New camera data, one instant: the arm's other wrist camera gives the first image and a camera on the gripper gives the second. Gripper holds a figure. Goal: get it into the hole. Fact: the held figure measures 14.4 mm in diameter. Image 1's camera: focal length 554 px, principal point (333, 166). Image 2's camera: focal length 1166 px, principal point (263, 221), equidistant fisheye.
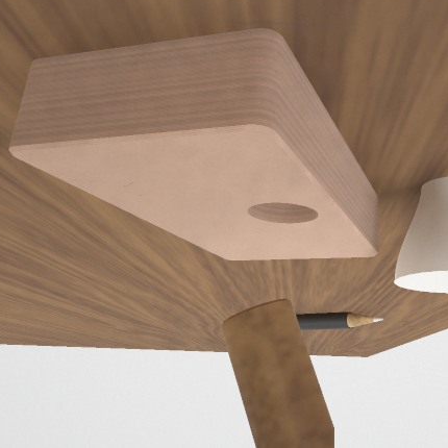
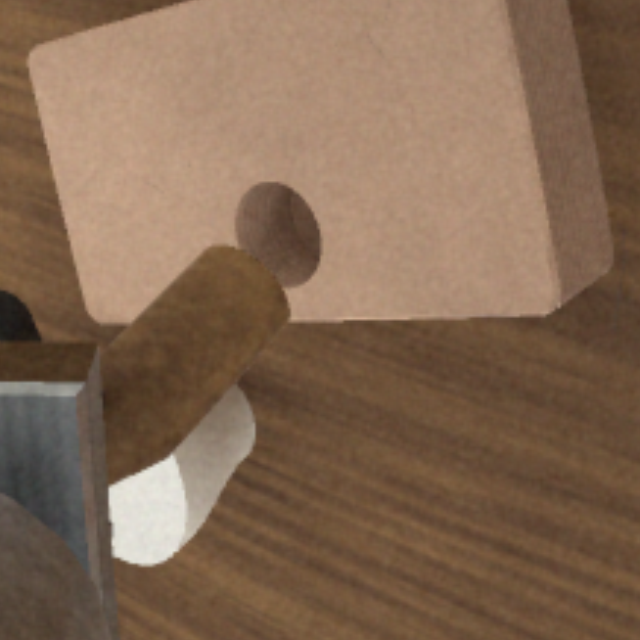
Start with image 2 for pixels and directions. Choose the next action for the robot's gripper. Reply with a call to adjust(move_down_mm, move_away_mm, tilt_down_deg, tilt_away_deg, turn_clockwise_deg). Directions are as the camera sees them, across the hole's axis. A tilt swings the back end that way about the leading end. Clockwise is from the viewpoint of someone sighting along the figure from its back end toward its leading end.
adjust(-4.9, 14.1, -19, -11, 0)
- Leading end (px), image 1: (255, 311)
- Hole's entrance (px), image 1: (282, 213)
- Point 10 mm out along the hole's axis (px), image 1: (280, 255)
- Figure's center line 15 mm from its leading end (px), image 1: (280, 388)
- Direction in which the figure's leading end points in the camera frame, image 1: [-0.35, -0.87, 0.34]
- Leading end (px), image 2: (246, 286)
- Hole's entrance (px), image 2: (277, 235)
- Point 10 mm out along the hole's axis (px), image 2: (234, 252)
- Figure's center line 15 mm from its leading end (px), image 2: (174, 362)
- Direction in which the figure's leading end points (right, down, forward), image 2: [0.58, -0.59, 0.56]
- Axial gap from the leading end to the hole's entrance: 2.45 cm
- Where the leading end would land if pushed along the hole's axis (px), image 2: (356, 237)
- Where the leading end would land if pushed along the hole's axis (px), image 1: (265, 193)

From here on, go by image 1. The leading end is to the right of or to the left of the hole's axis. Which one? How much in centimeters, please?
0.43 cm left

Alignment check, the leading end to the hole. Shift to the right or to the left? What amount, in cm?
0.43 cm right
